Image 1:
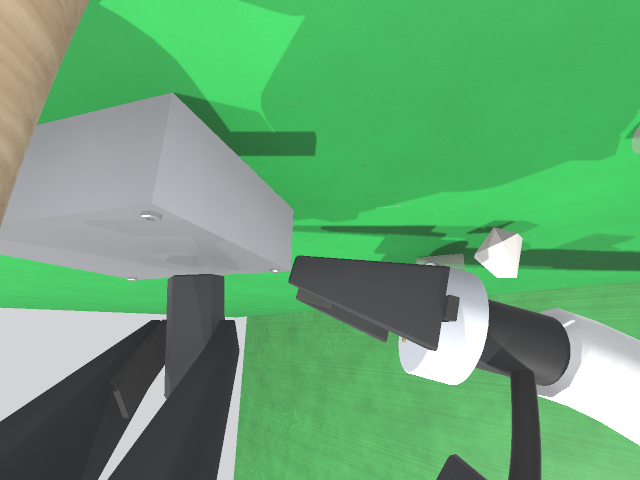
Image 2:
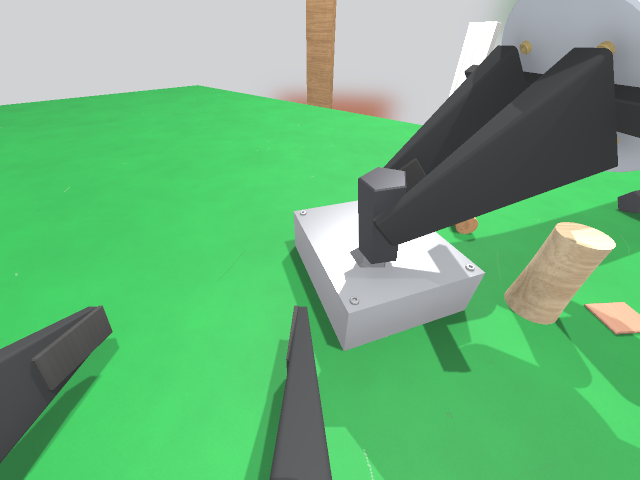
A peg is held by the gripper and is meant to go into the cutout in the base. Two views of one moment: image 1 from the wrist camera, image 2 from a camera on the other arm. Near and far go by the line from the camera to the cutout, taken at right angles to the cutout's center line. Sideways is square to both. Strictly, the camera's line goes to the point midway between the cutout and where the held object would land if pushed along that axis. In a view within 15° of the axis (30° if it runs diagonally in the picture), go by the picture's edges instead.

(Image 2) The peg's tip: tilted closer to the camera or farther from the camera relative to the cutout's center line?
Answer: farther
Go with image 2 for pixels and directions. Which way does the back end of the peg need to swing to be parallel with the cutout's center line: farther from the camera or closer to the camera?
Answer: farther
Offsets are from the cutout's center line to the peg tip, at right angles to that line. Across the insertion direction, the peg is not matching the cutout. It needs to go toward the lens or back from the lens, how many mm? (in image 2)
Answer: Back from the lens, 2.6 mm.
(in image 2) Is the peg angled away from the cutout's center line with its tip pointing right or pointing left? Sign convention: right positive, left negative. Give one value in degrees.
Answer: 5
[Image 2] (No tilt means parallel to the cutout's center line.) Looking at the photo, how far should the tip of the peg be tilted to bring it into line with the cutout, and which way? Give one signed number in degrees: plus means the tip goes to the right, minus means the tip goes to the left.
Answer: -5°
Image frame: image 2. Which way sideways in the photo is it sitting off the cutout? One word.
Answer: right
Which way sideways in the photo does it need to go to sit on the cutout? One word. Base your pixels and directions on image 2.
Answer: left
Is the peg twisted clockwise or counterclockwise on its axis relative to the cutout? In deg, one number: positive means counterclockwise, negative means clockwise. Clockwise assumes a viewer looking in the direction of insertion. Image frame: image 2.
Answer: 3
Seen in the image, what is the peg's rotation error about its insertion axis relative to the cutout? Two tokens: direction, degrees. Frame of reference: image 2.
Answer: anticlockwise 3
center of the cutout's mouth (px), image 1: x=191, y=261
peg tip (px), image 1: x=195, y=276
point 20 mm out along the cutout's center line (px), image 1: x=185, y=310
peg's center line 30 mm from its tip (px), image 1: x=194, y=354
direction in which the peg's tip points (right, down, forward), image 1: [-0.07, -0.98, 0.17]
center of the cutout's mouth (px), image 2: x=369, y=256
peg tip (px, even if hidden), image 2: x=379, y=251
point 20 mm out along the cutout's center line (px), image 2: x=374, y=227
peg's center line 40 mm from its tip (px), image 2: x=383, y=187
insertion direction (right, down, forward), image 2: [-0.02, 0.80, 0.60]
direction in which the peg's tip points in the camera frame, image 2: [0.10, 0.74, 0.66]
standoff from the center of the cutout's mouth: 0.68 cm
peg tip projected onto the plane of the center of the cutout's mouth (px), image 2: x=377, y=260
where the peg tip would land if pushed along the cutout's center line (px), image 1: x=197, y=259
